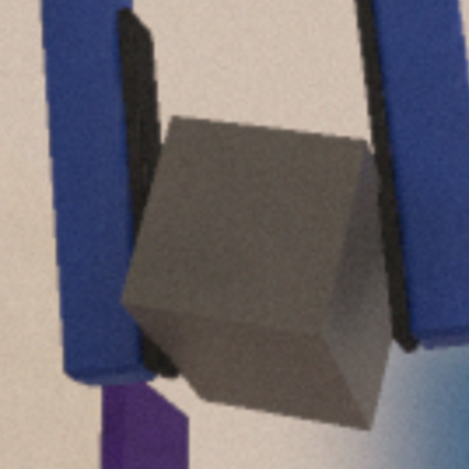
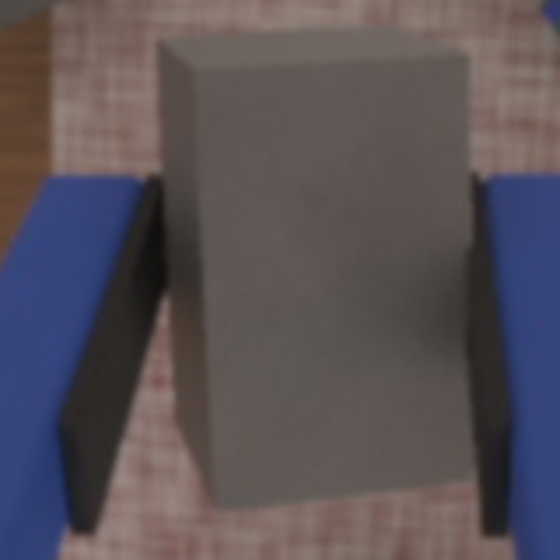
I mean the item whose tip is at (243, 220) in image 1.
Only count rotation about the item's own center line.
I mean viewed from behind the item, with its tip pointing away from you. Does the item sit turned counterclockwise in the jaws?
Yes

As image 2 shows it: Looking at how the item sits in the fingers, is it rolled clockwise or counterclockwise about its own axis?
Counterclockwise

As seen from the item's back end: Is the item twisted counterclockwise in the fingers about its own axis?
Yes

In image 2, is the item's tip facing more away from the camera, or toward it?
Away

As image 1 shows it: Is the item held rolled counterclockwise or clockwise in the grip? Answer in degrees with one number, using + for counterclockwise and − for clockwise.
-16.4

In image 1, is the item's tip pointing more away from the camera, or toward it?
Toward
